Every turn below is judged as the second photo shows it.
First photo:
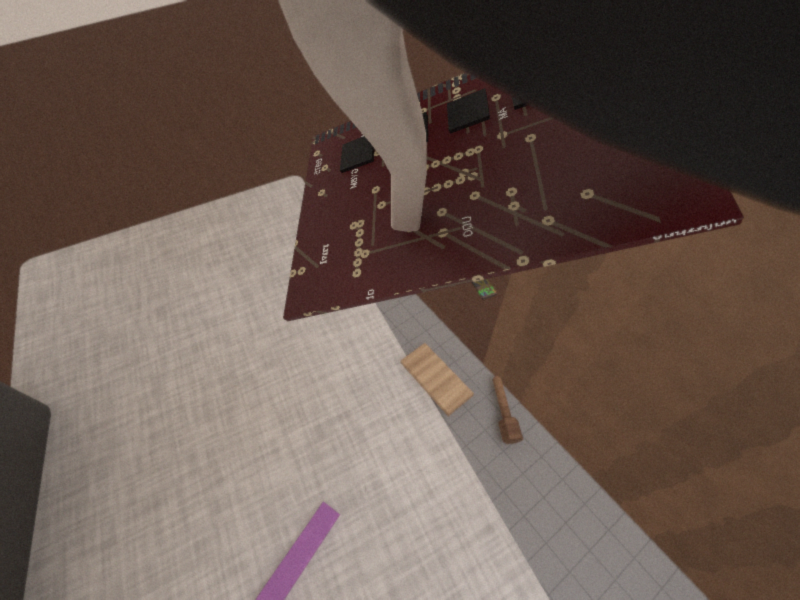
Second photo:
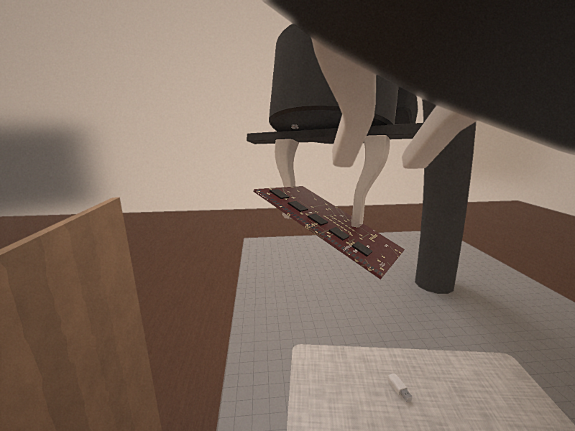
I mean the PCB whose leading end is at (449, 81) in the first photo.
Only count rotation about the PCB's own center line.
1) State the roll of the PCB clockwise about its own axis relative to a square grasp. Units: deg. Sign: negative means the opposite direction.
+26

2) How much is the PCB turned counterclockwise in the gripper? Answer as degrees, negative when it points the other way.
-26
